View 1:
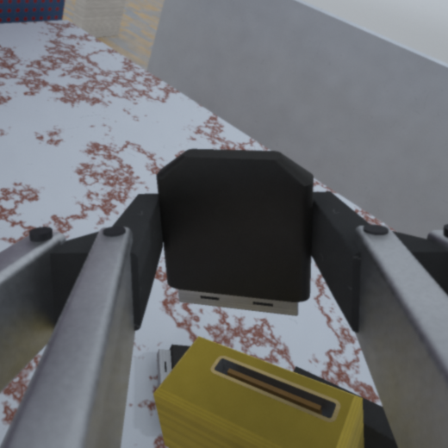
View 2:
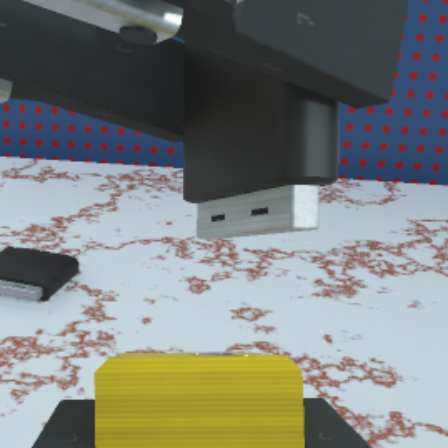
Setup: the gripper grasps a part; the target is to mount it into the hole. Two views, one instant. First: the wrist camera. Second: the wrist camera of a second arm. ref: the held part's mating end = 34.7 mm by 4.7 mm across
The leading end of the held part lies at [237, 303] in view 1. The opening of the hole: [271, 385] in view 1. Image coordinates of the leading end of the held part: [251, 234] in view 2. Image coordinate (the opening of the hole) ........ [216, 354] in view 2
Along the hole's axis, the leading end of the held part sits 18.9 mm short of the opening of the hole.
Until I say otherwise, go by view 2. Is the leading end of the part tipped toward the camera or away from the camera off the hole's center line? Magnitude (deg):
Away, 4°
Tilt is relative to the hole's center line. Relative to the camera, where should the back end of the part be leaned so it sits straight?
Away from the camera
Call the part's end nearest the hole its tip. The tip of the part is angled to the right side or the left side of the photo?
It is angled to the left side.
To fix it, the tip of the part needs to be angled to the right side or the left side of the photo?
It needs to be angled to the right side.
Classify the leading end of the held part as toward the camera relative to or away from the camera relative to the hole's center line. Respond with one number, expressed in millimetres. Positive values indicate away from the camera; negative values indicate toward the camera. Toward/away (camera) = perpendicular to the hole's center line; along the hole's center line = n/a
+12.4
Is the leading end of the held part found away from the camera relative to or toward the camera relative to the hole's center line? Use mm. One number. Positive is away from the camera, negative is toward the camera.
+12.4
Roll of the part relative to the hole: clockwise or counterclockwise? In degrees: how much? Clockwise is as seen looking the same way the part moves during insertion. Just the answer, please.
Counterclockwise, 20°
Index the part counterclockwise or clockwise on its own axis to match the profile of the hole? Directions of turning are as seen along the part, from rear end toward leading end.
Clockwise
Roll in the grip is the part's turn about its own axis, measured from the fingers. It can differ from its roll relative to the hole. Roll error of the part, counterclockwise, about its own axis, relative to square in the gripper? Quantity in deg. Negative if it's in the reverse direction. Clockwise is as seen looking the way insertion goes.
-11
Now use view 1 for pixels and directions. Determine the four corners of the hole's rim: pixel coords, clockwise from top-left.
[221, 357], [337, 403], [331, 419], [213, 369]
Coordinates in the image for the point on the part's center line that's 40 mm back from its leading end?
[232, 180]
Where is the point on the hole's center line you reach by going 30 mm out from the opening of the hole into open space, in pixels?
[261, 297]
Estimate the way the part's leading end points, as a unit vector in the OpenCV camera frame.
[0.08, 0.94, 0.34]
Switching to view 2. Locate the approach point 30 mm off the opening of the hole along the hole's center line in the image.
[212, 151]
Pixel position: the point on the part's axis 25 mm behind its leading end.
[252, 77]
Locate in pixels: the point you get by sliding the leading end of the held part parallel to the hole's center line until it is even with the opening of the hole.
[253, 352]
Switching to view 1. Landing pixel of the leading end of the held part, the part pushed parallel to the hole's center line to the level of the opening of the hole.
[244, 354]
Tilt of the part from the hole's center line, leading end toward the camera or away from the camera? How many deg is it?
Away, 1°
